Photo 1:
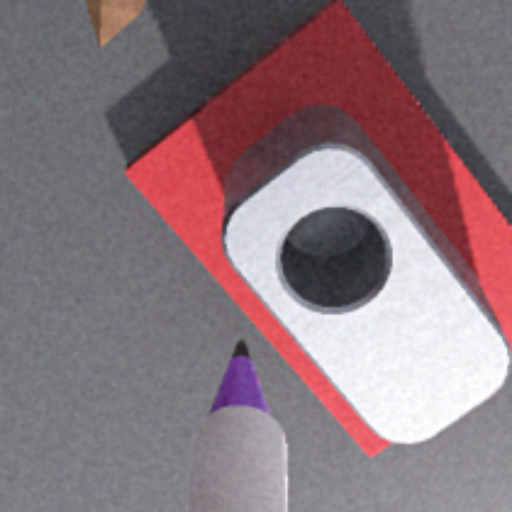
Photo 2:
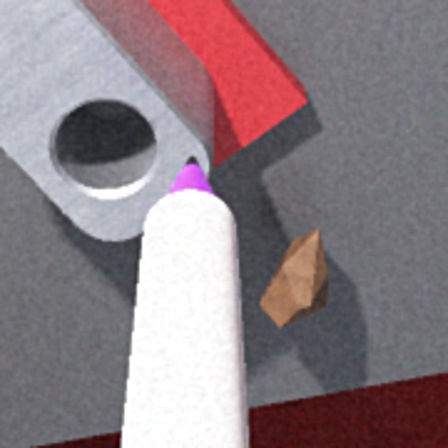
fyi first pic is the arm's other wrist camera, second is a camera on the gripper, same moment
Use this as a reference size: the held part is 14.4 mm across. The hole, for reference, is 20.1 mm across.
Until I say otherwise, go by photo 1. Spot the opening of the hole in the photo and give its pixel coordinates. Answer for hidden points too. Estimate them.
(334, 259)

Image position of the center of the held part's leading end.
(241, 343)

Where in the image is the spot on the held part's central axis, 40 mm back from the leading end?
(238, 477)

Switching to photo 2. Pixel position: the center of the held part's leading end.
(192, 159)

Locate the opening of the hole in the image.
(105, 148)

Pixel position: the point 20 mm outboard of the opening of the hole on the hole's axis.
(97, 201)

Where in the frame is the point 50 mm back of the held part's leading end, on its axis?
(189, 288)

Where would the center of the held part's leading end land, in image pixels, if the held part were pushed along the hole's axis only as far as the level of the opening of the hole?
(193, 108)

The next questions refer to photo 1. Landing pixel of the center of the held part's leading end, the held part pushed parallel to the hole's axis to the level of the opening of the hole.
(242, 303)

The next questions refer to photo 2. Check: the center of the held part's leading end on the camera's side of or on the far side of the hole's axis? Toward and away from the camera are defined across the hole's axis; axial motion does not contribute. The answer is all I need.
Camera's side

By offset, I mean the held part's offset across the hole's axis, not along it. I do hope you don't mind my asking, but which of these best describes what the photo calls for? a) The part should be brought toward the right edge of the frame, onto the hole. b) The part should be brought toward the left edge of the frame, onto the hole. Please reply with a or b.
b

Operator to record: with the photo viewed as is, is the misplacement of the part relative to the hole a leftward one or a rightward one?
Rightward

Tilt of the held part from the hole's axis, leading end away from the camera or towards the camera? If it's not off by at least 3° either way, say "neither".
Away

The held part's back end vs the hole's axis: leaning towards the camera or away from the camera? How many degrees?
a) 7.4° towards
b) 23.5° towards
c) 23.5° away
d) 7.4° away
a
